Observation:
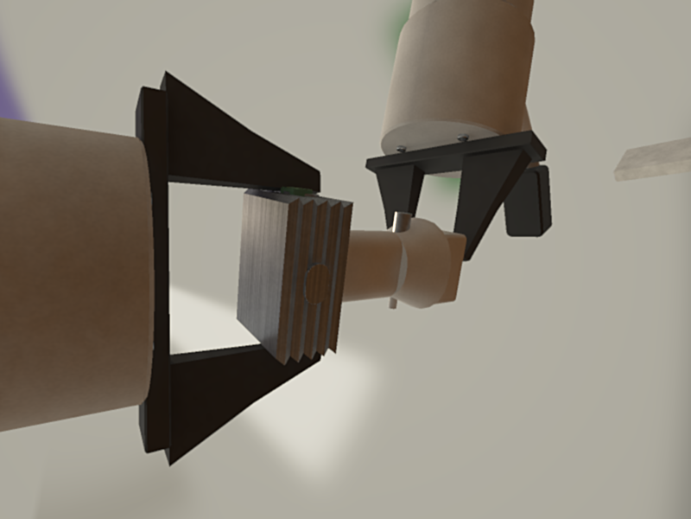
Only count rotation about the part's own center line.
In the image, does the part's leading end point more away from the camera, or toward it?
Away
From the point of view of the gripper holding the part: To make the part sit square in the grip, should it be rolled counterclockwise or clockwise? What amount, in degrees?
12 deg counterclockwise
